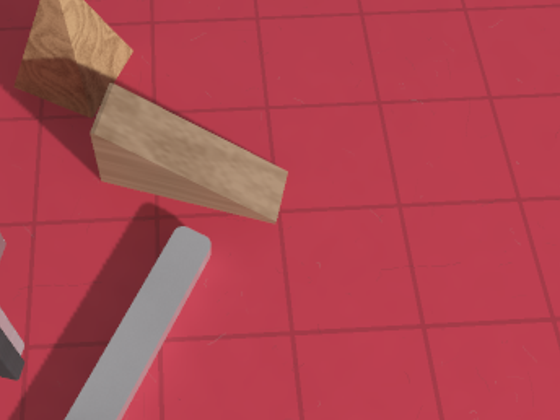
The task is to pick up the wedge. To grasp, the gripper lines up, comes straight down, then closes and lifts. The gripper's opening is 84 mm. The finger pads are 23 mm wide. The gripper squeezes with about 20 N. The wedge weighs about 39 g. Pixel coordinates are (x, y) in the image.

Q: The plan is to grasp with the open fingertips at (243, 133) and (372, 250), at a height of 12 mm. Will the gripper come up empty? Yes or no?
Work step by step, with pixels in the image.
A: Way in: clear.
The fingers overlap it by 6 mm from their tips.
They only catch its edge, so the first finger pushes it aside.
Answer: Yes
